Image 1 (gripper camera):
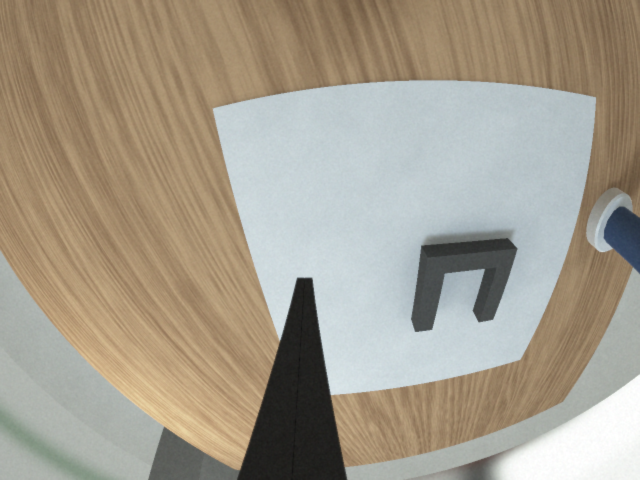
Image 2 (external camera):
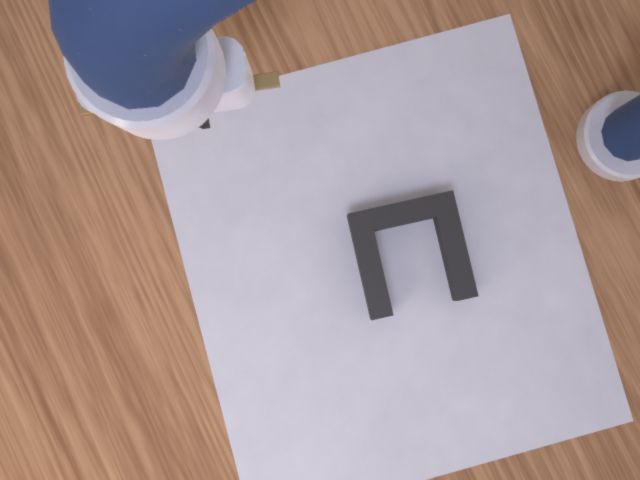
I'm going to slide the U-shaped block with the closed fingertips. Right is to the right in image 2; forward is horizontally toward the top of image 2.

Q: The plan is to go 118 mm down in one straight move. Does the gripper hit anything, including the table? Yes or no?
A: No
